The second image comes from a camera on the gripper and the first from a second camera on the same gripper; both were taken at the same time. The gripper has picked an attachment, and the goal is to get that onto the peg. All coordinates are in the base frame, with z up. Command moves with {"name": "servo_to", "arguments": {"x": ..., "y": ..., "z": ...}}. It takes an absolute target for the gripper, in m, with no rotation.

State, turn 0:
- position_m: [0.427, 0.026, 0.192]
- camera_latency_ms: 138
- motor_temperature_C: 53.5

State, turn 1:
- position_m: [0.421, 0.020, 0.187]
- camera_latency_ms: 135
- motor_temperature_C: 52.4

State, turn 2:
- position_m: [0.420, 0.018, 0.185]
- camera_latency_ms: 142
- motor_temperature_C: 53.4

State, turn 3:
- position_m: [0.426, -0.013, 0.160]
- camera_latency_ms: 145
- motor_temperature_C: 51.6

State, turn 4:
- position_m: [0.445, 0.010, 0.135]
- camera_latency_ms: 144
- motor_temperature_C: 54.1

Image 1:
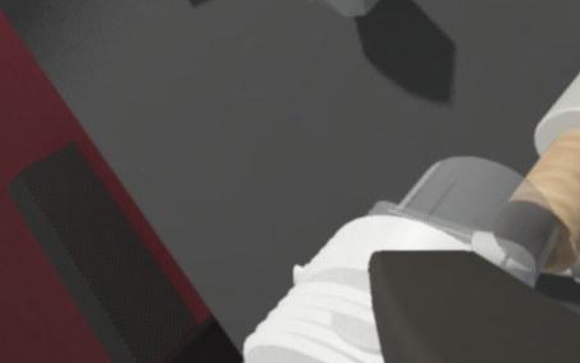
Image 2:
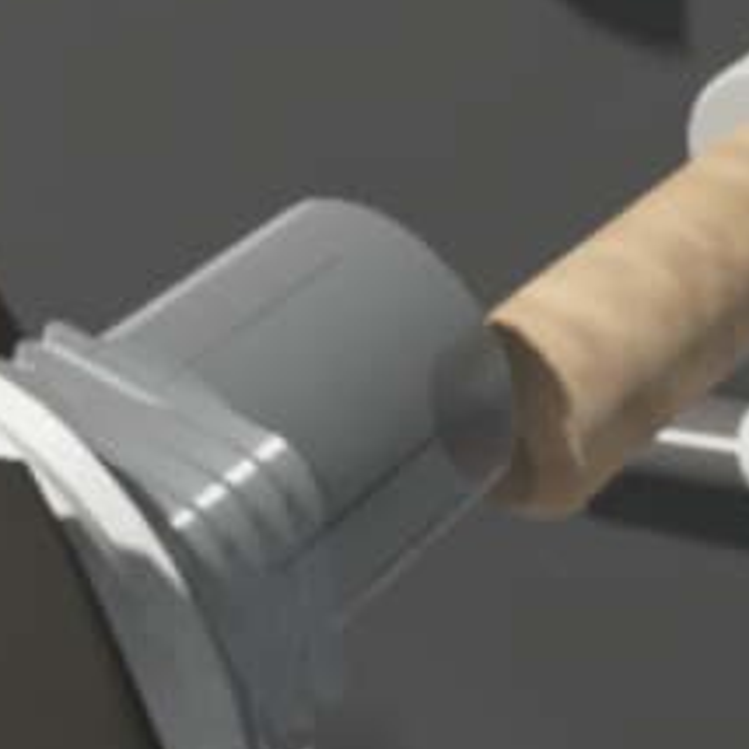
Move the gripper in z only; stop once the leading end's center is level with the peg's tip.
{"name": "servo_to", "arguments": {"x": 0.445, "y": 0.010, "z": 0.134}}
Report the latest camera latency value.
144 ms
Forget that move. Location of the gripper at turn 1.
[0.421, 0.020, 0.187]
